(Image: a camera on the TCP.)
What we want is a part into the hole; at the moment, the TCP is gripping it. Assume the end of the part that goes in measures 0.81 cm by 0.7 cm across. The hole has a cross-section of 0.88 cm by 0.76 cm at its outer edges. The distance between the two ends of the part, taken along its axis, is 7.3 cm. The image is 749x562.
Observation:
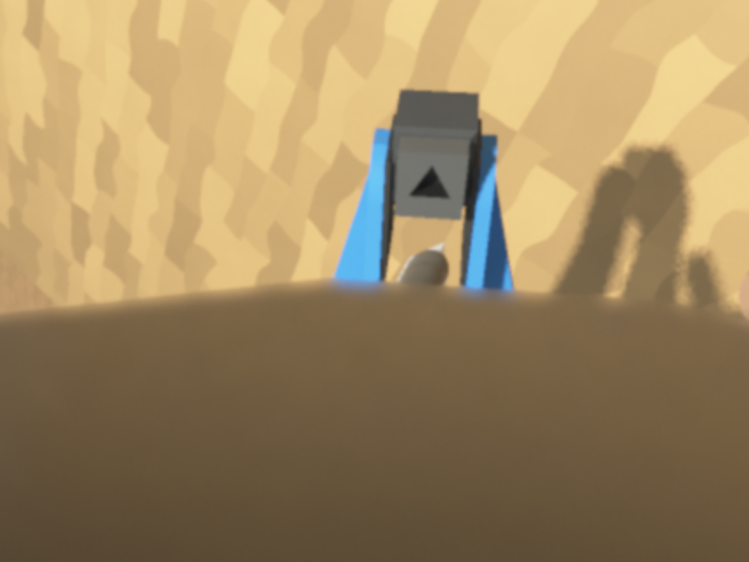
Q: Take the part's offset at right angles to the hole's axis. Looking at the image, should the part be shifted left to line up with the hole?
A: Yes
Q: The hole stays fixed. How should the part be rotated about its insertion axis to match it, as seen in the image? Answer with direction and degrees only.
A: counterclockwise 22.2 degrees
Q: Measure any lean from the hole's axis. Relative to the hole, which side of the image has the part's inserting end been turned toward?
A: Right
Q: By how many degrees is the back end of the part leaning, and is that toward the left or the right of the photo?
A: 12.9°, toward the left.
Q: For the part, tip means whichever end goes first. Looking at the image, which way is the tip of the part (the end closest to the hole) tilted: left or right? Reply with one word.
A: right
